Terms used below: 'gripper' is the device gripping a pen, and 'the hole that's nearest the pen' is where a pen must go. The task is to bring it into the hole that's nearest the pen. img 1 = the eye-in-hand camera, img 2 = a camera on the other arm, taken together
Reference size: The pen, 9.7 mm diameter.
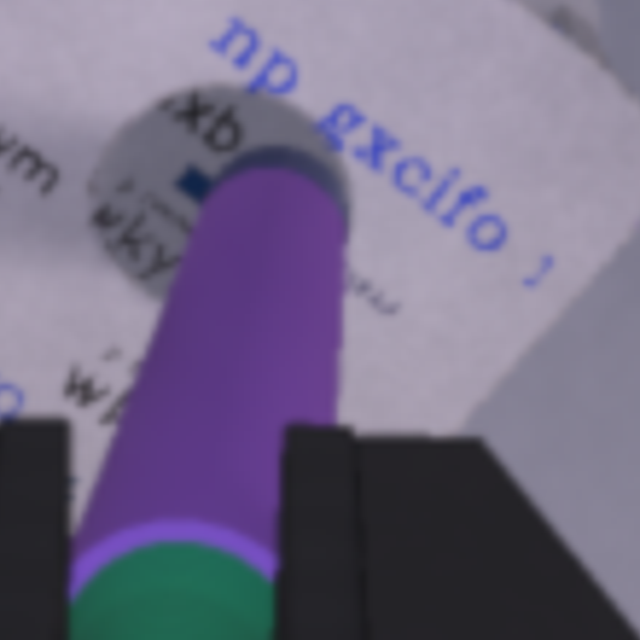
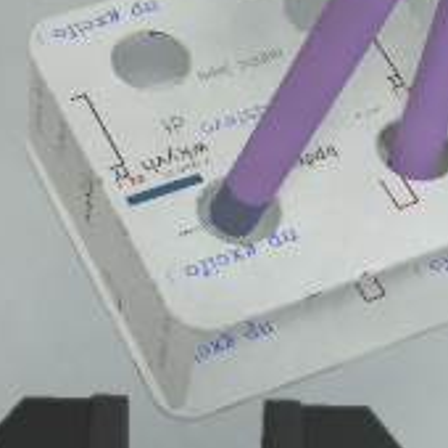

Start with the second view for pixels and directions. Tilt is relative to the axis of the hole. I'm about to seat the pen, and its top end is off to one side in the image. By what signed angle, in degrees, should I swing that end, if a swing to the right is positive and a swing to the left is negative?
-12.0°
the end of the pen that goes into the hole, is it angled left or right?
left
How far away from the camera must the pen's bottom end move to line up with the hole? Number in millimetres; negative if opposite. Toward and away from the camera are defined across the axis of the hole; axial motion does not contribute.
3
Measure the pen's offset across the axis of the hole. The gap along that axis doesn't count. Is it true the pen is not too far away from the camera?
Yes
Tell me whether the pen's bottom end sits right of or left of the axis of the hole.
left
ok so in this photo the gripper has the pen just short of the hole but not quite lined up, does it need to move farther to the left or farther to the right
farther to the right
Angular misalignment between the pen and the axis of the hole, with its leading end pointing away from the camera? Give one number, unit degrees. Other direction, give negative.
0.4
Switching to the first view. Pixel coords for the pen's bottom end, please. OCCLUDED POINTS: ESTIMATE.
[275, 215]
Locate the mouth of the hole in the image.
[220, 208]
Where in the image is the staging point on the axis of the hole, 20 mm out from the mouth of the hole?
[221, 321]
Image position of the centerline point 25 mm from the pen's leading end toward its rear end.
[262, 278]
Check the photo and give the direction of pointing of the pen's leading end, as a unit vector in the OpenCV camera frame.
[0.06, -0.12, 0.99]
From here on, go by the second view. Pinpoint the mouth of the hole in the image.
[239, 207]
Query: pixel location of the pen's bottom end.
[231, 217]
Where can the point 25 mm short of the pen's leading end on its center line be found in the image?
[274, 146]
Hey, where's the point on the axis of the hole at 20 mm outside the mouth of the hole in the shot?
[251, 145]
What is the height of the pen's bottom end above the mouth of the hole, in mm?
1 mm
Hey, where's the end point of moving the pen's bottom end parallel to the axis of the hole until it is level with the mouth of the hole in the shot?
[230, 220]
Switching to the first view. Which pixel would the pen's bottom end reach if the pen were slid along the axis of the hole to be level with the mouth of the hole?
[275, 210]
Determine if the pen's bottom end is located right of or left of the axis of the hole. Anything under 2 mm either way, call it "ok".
right
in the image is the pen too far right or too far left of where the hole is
too far right
